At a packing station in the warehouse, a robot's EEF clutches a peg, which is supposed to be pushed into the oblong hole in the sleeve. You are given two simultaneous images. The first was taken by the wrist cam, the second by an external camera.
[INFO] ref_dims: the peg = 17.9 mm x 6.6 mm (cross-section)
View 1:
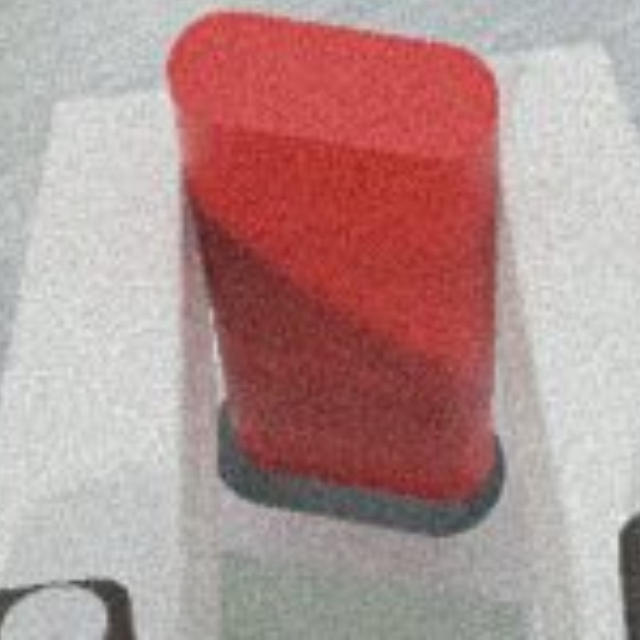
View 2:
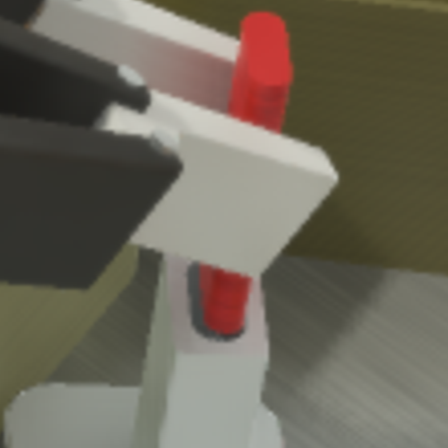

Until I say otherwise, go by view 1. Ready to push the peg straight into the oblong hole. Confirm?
Yes. It's lined up and straight, so push it straight in.
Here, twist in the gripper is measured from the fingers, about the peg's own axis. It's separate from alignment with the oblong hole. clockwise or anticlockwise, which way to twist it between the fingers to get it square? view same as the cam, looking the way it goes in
anticlockwise
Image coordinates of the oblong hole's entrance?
(357, 452)
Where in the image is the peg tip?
(362, 437)
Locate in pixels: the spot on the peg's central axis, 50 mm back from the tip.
(334, 101)
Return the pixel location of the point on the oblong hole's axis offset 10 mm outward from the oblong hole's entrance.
(351, 397)
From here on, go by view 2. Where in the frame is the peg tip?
(221, 295)
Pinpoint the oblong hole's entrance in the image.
(216, 299)
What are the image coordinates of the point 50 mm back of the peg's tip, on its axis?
(265, 59)
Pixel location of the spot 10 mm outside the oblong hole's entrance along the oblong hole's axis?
(224, 254)
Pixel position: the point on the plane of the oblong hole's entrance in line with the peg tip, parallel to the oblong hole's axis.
(220, 300)
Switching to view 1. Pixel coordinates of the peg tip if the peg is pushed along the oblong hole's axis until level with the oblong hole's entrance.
(362, 443)
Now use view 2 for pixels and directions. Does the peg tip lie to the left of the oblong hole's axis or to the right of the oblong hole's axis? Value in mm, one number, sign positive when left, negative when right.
-1
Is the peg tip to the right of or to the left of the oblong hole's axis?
Right
